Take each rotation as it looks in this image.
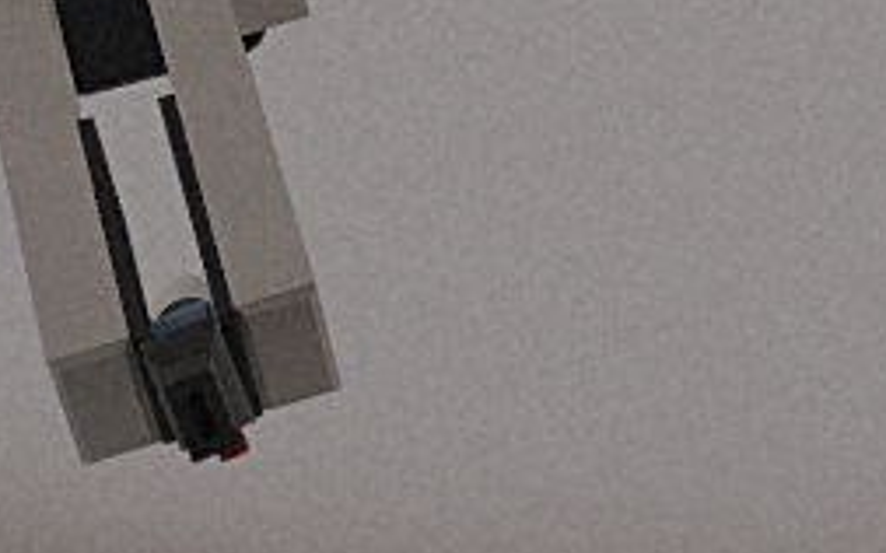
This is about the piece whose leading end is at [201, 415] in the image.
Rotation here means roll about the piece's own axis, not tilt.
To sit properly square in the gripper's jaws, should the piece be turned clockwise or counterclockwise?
Clockwise
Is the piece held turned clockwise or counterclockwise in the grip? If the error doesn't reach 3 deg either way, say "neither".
Counterclockwise
